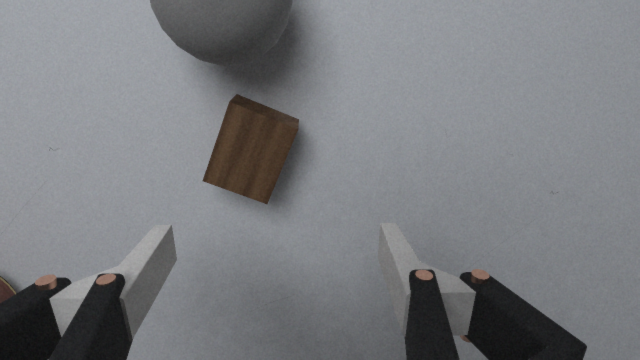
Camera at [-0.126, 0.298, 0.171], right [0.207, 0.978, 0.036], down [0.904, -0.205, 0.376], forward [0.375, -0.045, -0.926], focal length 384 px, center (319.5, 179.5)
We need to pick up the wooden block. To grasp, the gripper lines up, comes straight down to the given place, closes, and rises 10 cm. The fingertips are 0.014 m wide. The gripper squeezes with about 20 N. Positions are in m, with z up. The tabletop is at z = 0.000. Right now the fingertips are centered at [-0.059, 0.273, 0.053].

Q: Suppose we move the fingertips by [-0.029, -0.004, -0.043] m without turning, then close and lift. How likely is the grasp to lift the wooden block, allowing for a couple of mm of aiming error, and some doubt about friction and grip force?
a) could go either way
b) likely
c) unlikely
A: b
